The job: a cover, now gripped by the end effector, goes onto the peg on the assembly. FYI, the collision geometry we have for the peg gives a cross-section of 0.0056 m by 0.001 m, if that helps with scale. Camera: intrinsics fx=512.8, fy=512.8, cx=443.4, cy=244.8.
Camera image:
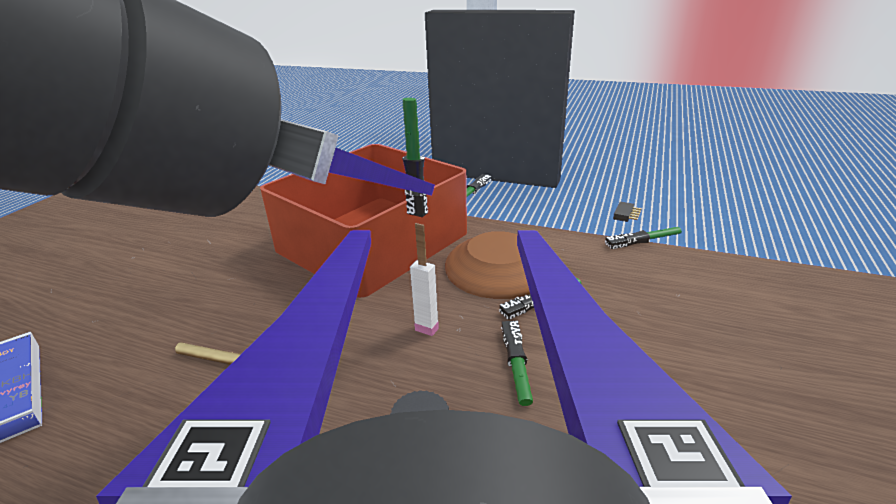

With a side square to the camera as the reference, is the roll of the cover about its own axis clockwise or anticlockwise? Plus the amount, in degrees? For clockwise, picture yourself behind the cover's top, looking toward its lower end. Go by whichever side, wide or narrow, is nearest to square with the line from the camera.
33° clockwise
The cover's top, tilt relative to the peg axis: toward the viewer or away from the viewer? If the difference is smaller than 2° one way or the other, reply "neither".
neither
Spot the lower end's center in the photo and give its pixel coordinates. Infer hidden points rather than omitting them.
(417, 214)
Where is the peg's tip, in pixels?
(419, 224)
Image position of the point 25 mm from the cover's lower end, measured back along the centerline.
(414, 173)
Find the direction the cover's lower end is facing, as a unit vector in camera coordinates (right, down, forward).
[0.04, 0.86, 0.51]
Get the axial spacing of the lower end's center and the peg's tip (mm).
6.2
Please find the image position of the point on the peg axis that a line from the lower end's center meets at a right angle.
(418, 214)
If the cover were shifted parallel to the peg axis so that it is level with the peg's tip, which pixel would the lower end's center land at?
(418, 223)
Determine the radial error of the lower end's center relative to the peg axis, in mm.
1.2
